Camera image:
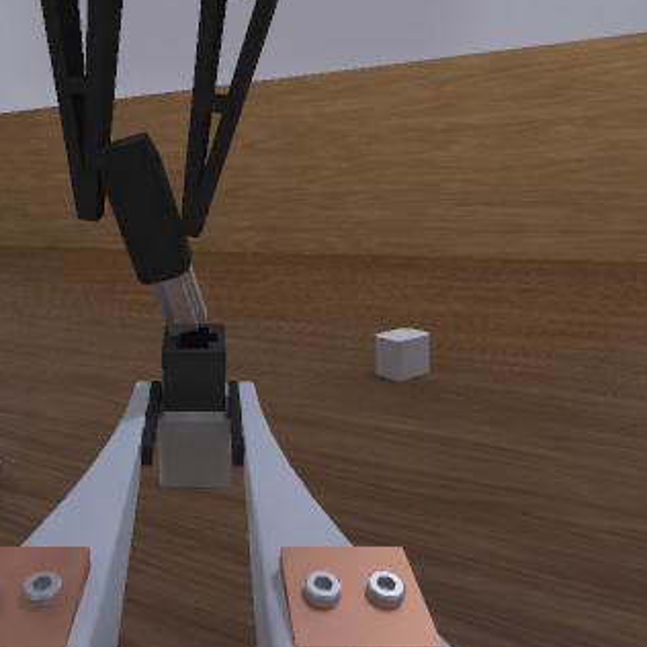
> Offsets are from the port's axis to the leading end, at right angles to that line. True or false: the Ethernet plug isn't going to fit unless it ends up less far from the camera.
True
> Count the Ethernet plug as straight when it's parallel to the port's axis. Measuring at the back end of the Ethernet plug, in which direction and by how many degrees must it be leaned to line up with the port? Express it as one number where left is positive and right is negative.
-17°
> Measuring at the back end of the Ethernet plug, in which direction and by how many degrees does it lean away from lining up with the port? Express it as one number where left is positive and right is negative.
+17°
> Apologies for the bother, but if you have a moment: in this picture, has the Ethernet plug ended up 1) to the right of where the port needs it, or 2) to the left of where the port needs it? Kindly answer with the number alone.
2
